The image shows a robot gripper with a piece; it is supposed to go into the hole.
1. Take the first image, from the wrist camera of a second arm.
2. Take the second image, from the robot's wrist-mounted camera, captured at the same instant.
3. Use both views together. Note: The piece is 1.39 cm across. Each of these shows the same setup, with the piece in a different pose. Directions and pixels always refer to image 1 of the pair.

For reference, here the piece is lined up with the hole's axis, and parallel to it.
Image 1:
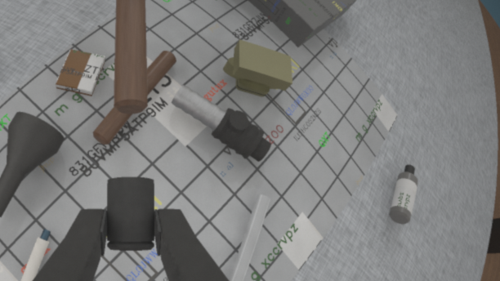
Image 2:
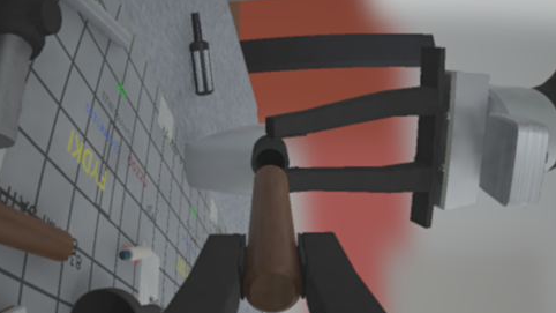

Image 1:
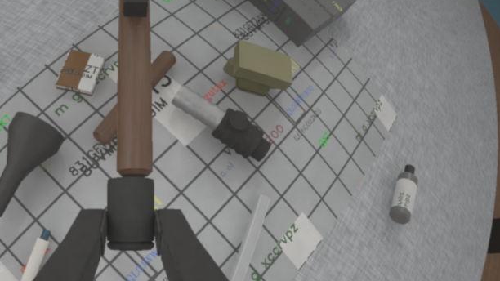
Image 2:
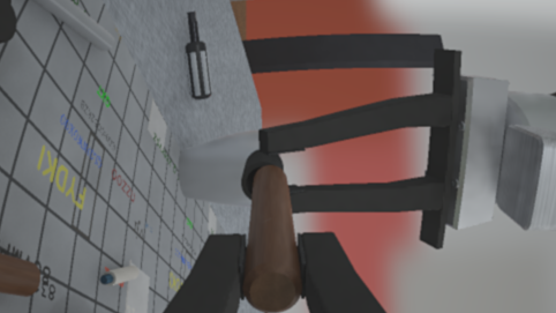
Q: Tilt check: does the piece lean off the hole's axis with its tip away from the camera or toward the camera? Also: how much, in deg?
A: Away, 0.9 degrees
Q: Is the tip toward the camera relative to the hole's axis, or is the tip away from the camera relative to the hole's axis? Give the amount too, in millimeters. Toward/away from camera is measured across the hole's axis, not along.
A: Toward, 3.3 mm
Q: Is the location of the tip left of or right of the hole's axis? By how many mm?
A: Right, 1.5 mm
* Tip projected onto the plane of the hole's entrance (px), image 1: (134, 179)
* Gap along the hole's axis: 1.4 mm

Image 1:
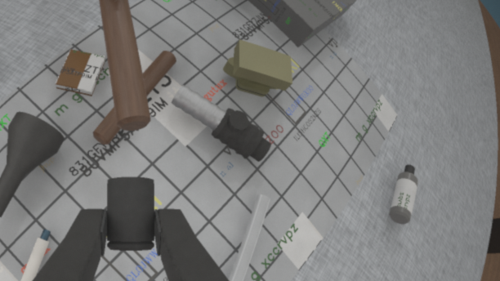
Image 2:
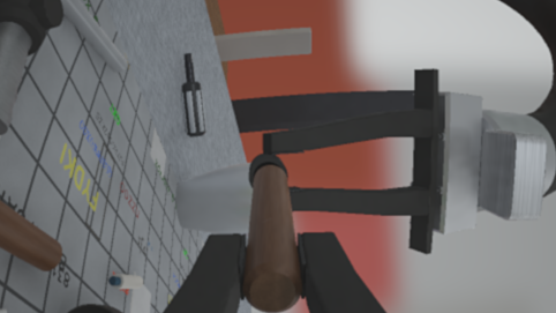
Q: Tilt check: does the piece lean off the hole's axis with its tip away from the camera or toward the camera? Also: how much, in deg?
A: Toward, 1.8 degrees
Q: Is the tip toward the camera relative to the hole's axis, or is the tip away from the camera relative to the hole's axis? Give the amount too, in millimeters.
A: Toward, 0.3 mm
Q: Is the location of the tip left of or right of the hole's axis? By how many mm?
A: Right, 1.5 mm
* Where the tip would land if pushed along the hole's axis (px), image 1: (134, 180)
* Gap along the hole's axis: 22.4 mm
